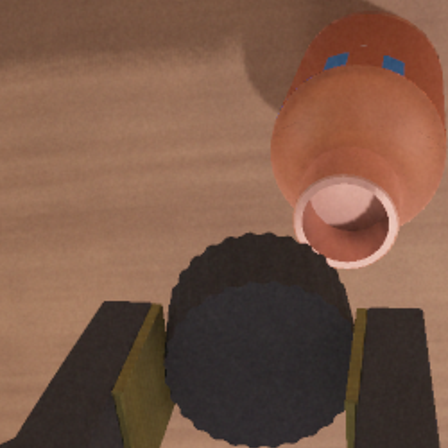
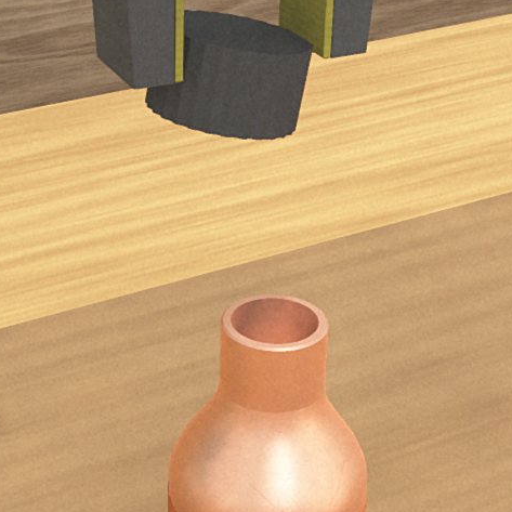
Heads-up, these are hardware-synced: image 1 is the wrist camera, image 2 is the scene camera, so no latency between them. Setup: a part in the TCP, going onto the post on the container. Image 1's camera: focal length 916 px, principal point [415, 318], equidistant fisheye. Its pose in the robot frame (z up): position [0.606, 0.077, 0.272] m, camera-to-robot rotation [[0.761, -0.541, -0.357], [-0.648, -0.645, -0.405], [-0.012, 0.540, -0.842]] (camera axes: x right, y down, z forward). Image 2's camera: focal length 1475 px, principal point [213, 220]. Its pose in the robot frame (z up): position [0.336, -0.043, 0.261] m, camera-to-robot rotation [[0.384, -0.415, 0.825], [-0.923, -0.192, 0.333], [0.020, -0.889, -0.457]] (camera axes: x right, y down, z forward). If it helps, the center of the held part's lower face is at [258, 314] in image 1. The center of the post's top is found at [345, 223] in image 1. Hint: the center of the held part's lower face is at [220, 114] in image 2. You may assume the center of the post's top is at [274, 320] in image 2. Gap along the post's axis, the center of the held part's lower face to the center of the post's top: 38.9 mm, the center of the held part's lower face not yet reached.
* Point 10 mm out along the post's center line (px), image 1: [340, 250]
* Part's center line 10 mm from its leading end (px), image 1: [261, 352]
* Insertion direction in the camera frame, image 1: [0.01, -0.54, 0.84]
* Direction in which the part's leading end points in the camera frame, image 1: [-0.19, -0.50, 0.84]
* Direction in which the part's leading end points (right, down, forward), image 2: [-0.18, 0.92, 0.34]
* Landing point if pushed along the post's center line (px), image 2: [215, 316]
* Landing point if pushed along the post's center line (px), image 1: [293, 196]
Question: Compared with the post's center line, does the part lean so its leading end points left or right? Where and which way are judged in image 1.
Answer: Left
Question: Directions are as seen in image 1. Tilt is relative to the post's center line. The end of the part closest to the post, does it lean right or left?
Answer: It leans left.
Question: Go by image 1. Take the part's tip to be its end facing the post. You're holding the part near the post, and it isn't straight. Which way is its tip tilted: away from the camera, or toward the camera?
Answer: away
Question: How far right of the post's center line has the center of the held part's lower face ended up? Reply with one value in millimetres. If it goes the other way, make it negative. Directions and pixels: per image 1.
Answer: -10.0
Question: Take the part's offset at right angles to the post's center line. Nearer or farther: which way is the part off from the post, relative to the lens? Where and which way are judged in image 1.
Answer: Nearer
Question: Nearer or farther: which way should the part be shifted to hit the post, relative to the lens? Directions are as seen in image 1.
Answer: Farther
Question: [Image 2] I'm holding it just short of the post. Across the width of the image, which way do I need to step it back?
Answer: To the right.
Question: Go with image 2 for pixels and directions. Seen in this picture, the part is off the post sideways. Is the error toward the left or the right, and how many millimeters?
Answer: Toward the left, 10.5 mm
